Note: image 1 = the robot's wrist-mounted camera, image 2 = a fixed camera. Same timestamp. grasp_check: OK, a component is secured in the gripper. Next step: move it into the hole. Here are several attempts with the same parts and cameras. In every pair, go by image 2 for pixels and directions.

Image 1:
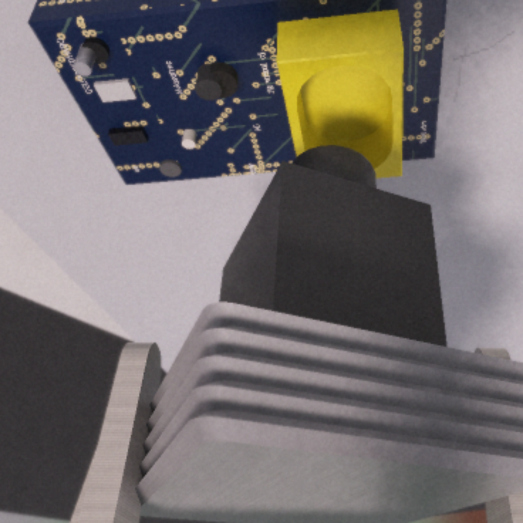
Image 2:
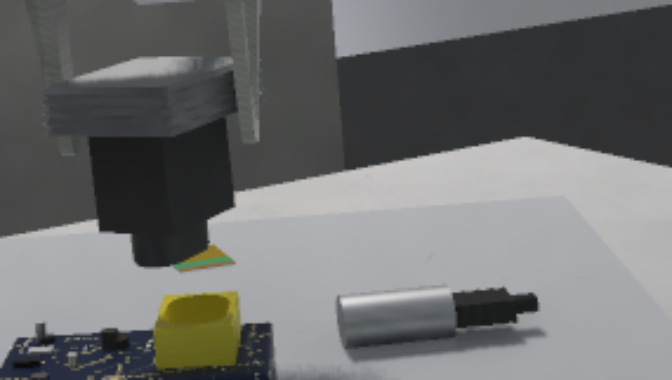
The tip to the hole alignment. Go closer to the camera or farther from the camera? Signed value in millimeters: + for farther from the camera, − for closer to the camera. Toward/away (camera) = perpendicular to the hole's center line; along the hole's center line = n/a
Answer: -0.5

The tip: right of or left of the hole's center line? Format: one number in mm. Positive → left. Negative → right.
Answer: 6.6

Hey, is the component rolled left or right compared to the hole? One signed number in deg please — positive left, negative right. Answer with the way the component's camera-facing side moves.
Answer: 30

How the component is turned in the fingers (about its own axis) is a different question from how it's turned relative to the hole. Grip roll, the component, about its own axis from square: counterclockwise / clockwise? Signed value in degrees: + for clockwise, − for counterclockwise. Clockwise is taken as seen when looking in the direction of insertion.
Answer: 23
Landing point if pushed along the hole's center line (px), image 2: (177, 310)

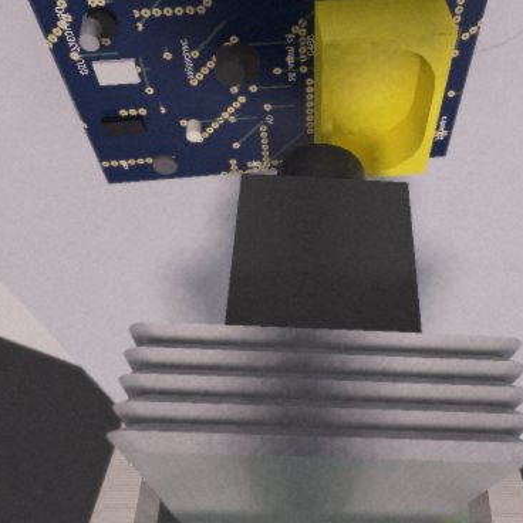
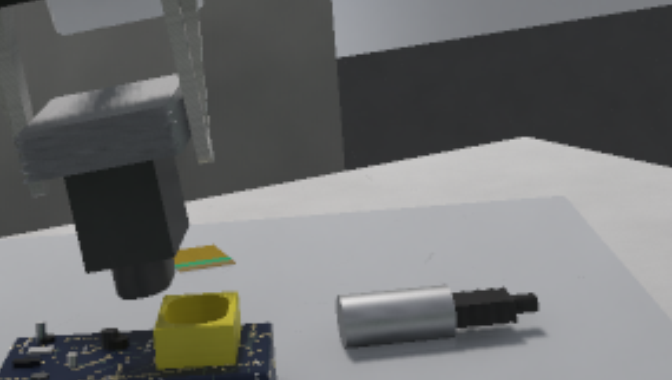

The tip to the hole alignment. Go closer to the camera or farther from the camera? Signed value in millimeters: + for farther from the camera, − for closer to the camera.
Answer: 7.1

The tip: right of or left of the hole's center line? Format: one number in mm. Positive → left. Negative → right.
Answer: 15.4

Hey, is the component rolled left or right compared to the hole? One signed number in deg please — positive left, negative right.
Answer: 3

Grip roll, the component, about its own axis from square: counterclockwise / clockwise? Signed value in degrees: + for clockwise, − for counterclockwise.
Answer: 3
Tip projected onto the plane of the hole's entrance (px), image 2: (150, 319)

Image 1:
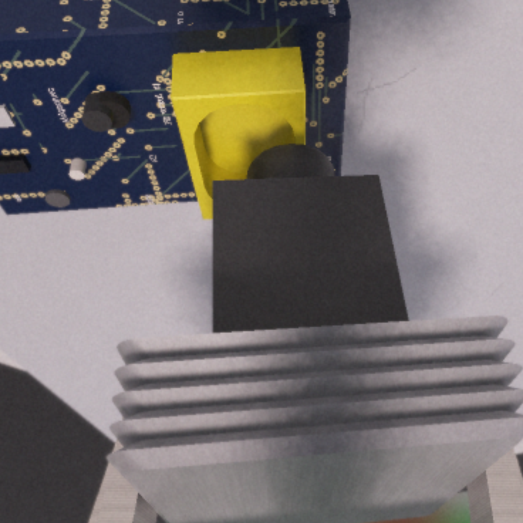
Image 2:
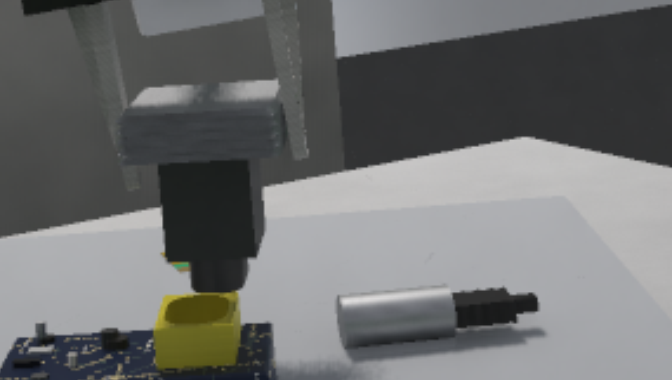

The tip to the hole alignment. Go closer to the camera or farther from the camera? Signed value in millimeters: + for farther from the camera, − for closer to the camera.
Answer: 1.0

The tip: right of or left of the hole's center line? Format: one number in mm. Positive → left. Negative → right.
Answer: -8.4

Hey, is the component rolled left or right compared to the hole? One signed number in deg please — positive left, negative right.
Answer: 3

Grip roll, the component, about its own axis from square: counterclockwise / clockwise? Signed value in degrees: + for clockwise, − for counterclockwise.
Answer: 3
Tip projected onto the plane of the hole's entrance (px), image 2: (222, 307)
